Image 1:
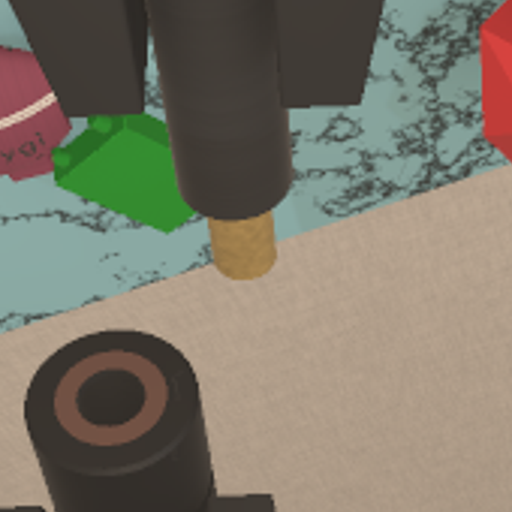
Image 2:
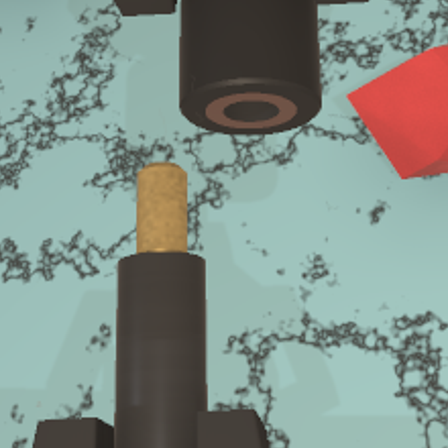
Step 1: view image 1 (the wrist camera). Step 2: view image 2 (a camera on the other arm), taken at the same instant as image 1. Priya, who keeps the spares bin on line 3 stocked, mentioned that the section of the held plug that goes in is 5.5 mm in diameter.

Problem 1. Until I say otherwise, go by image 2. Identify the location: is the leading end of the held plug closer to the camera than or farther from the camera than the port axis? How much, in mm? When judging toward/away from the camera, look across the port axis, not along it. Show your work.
Image 2: tip at (162, 167), port at (251, 111)
Image 1: tip at (245, 261), port at (111, 397)
Let g be the gap along the axis, d the offset away from image 2's camera, and s the offset to the right in image 2
s ≈ -9.5 mm
In image 2 it looks 6.1 mm out along the axis: 0.92 g + 0.39 d + 0.02 s = 6.1
In image 1 it looks 8.5 mm out along the axis: 0.57 g + 0.76 d + 0.3 s = 8.5
Solving: g = 0.7 mm, d = 14.4 mm
So: 14.4 mm farther
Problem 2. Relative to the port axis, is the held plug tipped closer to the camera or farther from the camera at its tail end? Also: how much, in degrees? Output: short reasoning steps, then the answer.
If it were straight, the held plug would be seen about 70° from end-on
It's seen about 70° from end-on
Its tail end leans 70 - 70 = 0°
So: 0 degrees
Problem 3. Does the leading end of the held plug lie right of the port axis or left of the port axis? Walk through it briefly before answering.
Tip at (162, 167), port at (251, 111)
Gap along the axis ≈ 0.8 mm
Pushed straight in, it lands at (162, 160)
Its miss has a component of 88.9 px left
Scale that way ≈ 9.41 px/mm
Offset = 88.9 / 9.41 = 9.4 mm
So: Left
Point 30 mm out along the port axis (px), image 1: (47, 147)
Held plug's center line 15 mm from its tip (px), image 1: (230, 142)
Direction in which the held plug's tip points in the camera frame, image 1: [0.05, 0.59, 0.81]
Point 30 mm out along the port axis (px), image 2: (258, 414)
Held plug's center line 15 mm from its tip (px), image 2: (161, 299)
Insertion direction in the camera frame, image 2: [-0.05, -0.93, 0.37]
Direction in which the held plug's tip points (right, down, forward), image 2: [-0.06, -0.93, 0.37]
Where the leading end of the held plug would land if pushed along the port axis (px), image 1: (246, 267)
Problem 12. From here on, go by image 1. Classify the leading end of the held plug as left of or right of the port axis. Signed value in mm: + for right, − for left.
13.1
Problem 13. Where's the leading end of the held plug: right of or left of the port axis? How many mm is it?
13.1 mm right
